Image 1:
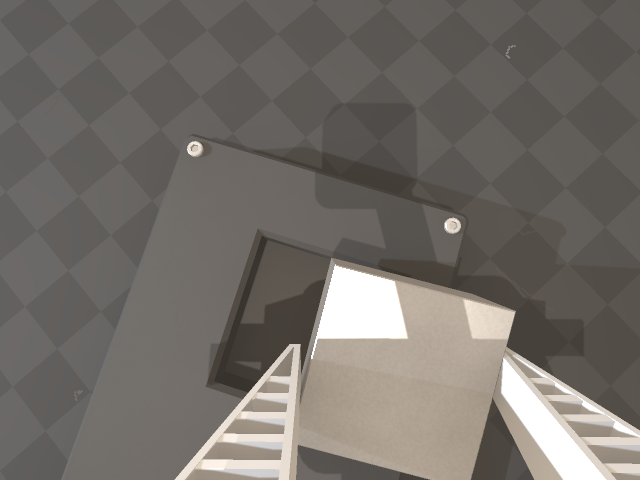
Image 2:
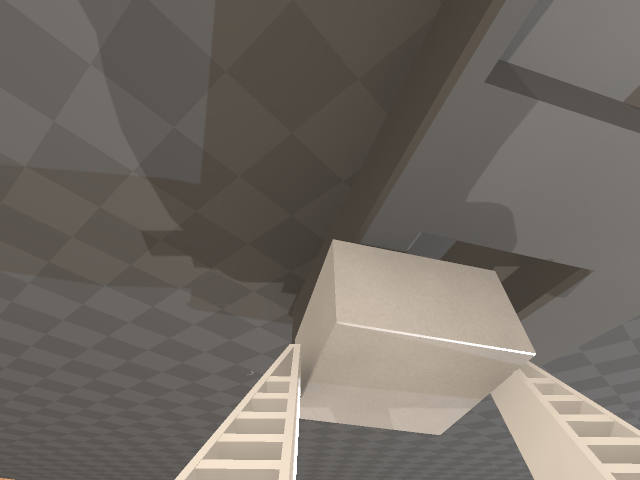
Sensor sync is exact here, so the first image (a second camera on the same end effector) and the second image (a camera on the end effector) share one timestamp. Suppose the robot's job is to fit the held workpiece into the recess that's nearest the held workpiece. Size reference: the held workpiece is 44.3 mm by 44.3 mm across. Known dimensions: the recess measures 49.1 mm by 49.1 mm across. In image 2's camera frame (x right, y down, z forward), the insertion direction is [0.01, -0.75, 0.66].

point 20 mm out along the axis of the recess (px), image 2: [472, 368]
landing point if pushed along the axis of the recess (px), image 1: [381, 343]
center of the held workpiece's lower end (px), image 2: [384, 307]
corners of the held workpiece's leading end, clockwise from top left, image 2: [332, 238], [494, 270], [422, 357], [295, 338]

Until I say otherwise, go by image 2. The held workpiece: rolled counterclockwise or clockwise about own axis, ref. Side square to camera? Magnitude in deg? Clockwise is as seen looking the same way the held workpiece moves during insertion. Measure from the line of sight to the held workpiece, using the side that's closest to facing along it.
27 degrees clockwise
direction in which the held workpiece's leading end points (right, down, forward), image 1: [0.01, -0.01, 1.00]

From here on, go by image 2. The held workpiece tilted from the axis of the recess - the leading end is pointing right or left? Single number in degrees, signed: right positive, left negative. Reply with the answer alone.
-2

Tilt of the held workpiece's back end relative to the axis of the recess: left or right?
right
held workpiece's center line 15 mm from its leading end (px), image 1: [393, 363]

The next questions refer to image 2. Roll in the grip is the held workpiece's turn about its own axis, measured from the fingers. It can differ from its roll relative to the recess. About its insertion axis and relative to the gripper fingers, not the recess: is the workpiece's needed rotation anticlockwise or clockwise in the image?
anticlockwise

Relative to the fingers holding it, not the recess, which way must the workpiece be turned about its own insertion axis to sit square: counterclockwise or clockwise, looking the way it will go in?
Counterclockwise

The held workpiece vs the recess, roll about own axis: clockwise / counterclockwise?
counterclockwise
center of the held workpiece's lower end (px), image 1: [383, 345]

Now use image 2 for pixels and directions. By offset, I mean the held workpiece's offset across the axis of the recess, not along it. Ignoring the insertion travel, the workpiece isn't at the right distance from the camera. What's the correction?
Move it farther from the camera.
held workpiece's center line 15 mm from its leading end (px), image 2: [392, 353]
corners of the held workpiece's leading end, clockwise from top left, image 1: [331, 257], [472, 293], [435, 433], [295, 396]
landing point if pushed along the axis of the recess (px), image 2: [383, 296]
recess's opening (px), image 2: [454, 304]
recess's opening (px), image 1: [310, 330]

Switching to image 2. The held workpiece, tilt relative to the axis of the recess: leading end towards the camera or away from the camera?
away

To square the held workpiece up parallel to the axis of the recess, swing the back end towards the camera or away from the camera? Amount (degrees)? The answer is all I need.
7 degrees away
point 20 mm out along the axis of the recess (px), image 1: [308, 340]

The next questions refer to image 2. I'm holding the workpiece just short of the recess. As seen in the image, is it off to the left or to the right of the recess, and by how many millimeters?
To the left, 20.2 mm

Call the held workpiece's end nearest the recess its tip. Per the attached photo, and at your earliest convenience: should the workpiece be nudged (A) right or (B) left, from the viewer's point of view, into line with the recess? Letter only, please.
A
